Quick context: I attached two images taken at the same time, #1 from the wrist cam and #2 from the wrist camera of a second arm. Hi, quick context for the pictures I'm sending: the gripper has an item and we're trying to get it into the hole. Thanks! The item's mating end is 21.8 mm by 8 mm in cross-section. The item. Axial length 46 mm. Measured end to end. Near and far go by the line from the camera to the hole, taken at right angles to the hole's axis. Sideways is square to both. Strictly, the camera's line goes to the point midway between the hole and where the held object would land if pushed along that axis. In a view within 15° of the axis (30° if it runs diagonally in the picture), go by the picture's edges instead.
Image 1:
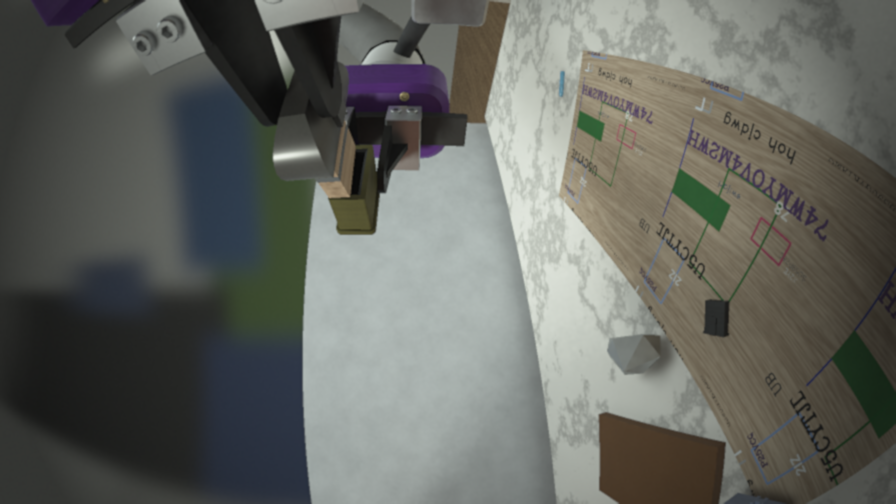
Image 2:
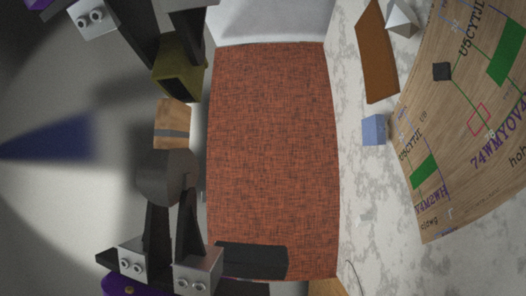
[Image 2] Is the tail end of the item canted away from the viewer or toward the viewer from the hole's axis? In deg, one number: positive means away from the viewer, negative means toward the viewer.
12
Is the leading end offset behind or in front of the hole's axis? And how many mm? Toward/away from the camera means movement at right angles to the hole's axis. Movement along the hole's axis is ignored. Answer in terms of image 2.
4.6 mm behind
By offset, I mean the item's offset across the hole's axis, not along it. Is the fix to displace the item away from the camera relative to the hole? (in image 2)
No
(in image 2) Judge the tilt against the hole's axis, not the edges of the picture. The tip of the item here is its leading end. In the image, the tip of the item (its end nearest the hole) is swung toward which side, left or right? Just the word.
left
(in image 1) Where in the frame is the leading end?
(343, 172)
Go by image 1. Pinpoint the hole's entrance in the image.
(351, 170)
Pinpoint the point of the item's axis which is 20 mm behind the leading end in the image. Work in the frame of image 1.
(327, 142)
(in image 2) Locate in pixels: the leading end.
(176, 102)
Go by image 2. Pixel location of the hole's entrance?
(177, 91)
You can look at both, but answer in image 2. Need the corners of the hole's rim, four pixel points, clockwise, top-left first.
(159, 80), (176, 78), (193, 100), (178, 101)
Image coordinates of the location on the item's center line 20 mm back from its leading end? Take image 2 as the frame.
(172, 145)
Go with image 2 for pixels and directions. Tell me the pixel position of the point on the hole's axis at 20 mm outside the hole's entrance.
(172, 134)
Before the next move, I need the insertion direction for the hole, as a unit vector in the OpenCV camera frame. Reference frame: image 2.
[0.00, -0.99, 0.16]
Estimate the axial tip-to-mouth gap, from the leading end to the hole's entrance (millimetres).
3.8
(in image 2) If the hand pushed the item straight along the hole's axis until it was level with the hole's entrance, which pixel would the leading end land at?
(177, 95)
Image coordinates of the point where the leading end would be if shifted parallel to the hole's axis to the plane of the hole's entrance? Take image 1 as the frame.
(344, 178)
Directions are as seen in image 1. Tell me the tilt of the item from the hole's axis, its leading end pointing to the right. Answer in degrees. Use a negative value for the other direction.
7
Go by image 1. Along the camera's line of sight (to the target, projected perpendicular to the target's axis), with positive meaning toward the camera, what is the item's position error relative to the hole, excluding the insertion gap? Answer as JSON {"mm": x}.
{"mm": 3.2}
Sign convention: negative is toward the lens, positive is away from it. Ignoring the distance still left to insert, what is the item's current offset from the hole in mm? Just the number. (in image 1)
-3.2
